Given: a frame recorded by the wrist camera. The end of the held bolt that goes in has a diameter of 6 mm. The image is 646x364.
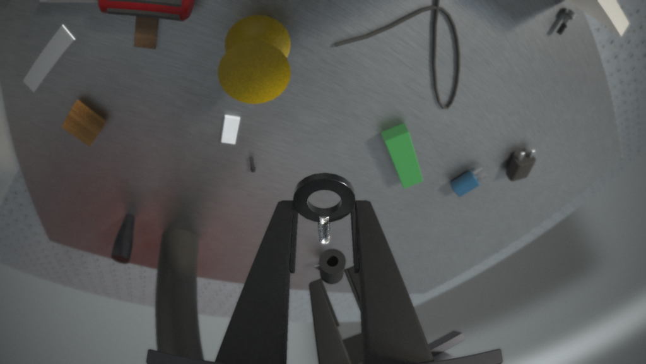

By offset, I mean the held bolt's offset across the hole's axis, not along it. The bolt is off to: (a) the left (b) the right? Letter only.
a
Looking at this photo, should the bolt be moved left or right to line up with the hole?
It should be moved right.
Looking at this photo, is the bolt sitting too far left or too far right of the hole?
It's sitting too far left.
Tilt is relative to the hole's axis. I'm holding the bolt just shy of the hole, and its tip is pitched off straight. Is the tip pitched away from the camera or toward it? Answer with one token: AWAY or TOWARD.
TOWARD
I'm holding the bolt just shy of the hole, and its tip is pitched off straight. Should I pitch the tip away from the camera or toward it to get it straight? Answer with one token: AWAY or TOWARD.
AWAY
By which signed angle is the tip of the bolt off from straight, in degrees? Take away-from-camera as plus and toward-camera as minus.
-13°
